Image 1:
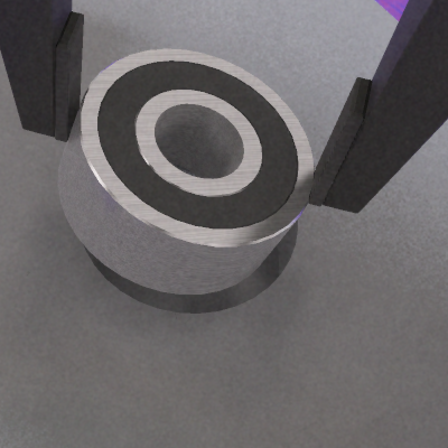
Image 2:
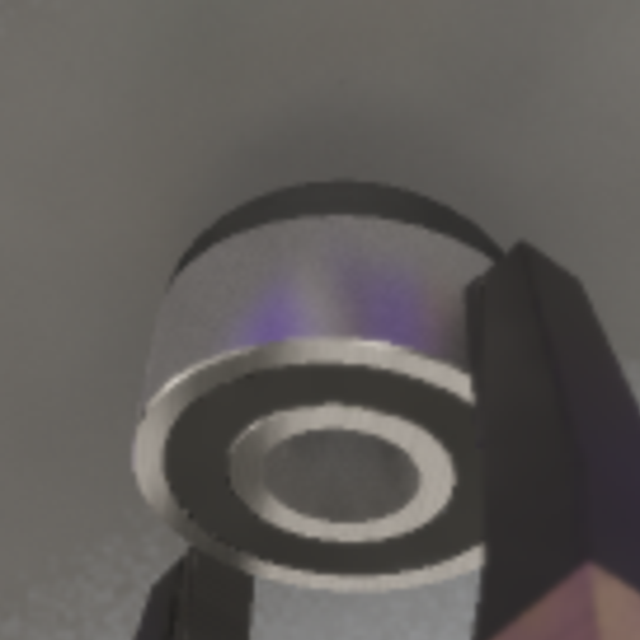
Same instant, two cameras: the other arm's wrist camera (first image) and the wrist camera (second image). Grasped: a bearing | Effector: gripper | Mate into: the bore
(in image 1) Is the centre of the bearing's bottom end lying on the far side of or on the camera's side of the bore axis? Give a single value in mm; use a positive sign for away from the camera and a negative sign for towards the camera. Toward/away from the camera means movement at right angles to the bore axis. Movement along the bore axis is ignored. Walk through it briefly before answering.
Image 1: leading end at (168, 195), bore at (186, 214)
Image 2: leading end at (351, 352), bore at (347, 340)
Let g be the gap along the axis, d the offset away from image 1's camera, and s the offset to the right in image 1
s ≈ -3.7 mm
In image 1 it looks 2.3 mm out along the axis: 0.54 g + 0.84 d + 0.02 s = 2.3
In image 2 it looks 0.5 mm across the axis (right is positive): 0.84 d - 0.54 s = 0.5
Solving: g = 7.2 mm, d = -1.8 mm
So: -1.8
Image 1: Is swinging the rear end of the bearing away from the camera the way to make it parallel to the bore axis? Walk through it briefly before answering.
Leading end at (168, 195)
10 mm back along its center line: (189, 157)
If it were straight, that would be at (175, 159)
The difference has a component of 6.2 px away from the camera
At about 5.42 px/mm, that's 6.2 / 5.42 = 1.1 mm
Its rear end leans asin(1.1 / 10) = 6° that way, so its leading end points towards the camera
So: No
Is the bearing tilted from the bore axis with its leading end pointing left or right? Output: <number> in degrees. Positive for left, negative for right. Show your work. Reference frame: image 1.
Leading end at (168, 195)
10 mm back along its center line: (189, 157)
If it were straight, that would be at (175, 159)
The difference has a component of 13.2 px right
At about 6.58 px/mm, that's 13.2 / 6.58 = 2.0 mm
Its rear end leans asin(2.0 / 10) = 12° that way, so its leading end points left
So: 12
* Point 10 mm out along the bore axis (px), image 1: (195, 181)
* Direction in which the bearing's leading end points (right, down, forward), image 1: [-0.20, 0.46, 0.87]
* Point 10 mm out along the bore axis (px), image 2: (342, 404)
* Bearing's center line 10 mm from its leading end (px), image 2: (343, 439)
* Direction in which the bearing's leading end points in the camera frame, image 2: [0.05, -0.63, 0.77]
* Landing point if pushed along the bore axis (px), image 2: (354, 307)
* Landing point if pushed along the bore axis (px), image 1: (163, 218)
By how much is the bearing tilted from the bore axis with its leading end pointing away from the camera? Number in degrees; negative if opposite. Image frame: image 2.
-13
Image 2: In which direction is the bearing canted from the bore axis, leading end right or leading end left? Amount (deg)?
Right, 1°
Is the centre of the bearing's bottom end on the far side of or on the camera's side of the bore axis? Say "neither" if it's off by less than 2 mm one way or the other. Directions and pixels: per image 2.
Camera's side
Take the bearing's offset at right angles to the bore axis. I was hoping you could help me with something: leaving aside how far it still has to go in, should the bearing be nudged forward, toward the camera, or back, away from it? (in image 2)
back
